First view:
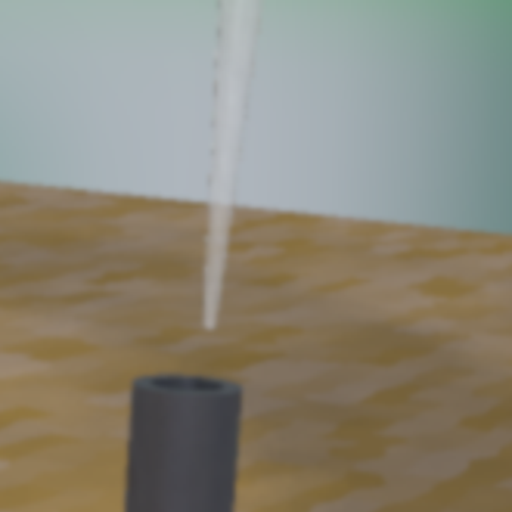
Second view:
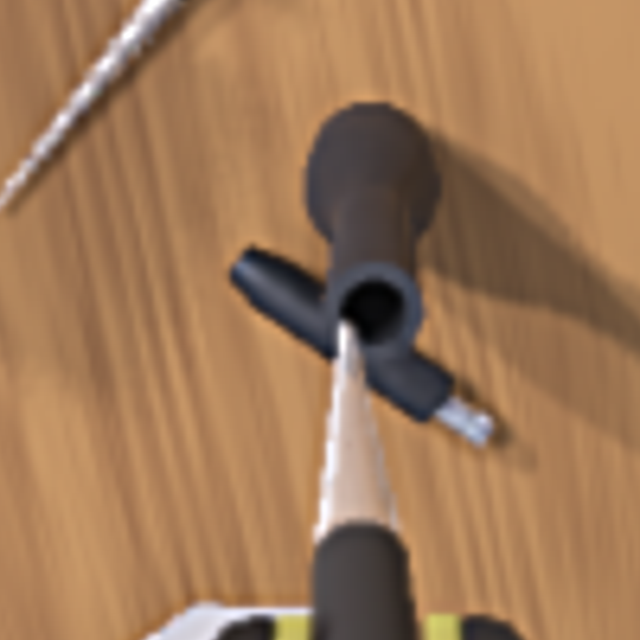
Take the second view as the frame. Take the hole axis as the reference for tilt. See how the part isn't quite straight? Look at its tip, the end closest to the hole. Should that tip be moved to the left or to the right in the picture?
Right

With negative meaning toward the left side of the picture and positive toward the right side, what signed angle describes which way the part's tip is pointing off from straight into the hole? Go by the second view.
-2°

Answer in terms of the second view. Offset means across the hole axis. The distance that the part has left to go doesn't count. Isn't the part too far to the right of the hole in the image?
No

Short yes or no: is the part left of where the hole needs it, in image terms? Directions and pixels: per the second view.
Yes

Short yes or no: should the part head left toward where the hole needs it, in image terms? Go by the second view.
No

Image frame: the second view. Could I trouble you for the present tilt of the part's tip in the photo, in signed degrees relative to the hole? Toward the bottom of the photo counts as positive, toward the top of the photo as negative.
-3°

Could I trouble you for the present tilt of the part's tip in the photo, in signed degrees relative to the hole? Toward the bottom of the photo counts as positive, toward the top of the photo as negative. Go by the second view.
-3°

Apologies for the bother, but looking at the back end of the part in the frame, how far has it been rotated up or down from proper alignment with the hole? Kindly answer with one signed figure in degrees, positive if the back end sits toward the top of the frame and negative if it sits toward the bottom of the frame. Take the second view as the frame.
-3°
